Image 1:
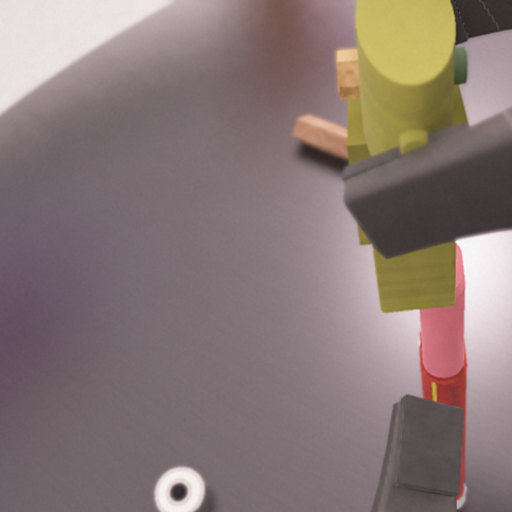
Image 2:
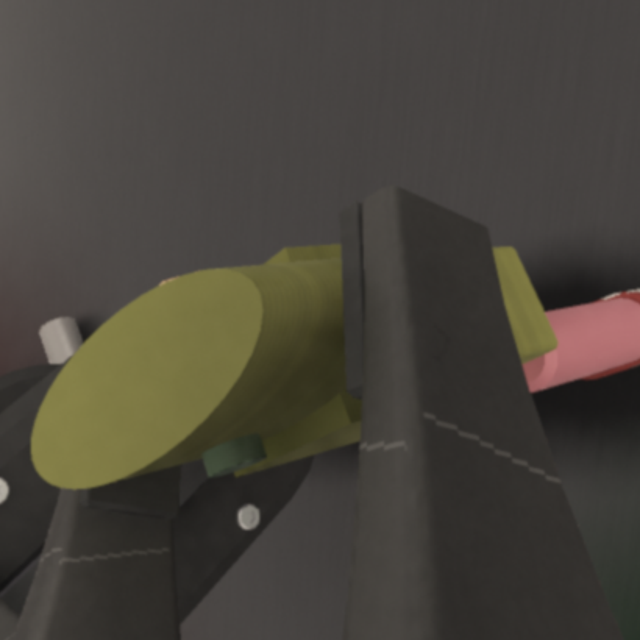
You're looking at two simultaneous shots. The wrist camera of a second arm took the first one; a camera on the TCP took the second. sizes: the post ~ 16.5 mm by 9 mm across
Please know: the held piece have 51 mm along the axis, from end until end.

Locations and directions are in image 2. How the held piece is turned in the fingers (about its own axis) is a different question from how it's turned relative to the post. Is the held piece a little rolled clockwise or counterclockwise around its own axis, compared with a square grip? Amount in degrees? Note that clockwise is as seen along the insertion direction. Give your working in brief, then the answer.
Across its leading end, its midline runs from (450, 279) to (493, 377)
Square in the fingers, that would run from (452, 278) to (491, 378)
So it's rolled about 3° counterclockwise
Final answer: counterclockwise, 3 degrees
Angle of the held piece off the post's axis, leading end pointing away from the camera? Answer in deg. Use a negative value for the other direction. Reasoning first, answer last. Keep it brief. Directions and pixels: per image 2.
Leading end at (471, 327)
50 mm back along its center line: (131, 392)
If it were straight, that would be at (131, 392)
The difference has a component of 0.0 px away from the camera
At about 5.93 px/mm, that's 0.0 / 5.93 = 0.0 mm
Its back end leans asin(0.0 / 50) = 0° that way
Final answer: 0
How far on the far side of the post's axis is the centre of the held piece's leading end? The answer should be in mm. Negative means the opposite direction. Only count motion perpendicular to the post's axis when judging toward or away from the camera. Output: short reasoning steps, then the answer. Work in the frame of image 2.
Image 2: leading end at (471, 327), post at (494, 364)
Image 1: leading end at (413, 267), post at (440, 264)
Let g be the gap along the axis, d the offset away from image 2's camera, and s the offset downward in image 2
s ≈ -5.0 mm
In image 2 it looks 1.4 mm out along the axis: 0.58 g + 0.82 d + 0.03 s = 1.4
In image 1 it looks -0.6 mm out along the axis: 0.69 g - 0.72 d - 0.06 s = -0.6
Solving: g = 0.4 mm, d = 1.6 mm
Final answer: +1.6
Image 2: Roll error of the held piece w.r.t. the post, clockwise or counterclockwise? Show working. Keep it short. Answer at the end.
Across its leading end, its midline runs from (450, 279) to (493, 377)
Matched to the post, that would run from (453, 278) to (490, 378)
So it's rolled about 4° counterclockwise
Final answer: counterclockwise
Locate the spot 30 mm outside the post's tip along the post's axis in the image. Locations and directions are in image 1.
(439, 131)
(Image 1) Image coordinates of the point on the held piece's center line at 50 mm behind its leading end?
(404, 14)
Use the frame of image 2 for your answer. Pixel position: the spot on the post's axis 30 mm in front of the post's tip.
(323, 406)
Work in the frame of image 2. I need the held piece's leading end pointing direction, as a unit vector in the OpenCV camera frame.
[0.76, -0.05, 0.65]
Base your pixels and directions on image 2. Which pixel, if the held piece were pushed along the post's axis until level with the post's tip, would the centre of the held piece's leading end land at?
(473, 327)
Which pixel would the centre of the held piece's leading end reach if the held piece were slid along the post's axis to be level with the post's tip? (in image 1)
(413, 269)
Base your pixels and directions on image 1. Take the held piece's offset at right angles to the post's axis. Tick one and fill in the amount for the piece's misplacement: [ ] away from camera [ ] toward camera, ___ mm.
Toward camera, 1.0 mm
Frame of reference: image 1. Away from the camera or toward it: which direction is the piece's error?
Toward the camera.
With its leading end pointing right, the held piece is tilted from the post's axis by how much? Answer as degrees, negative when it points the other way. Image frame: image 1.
0
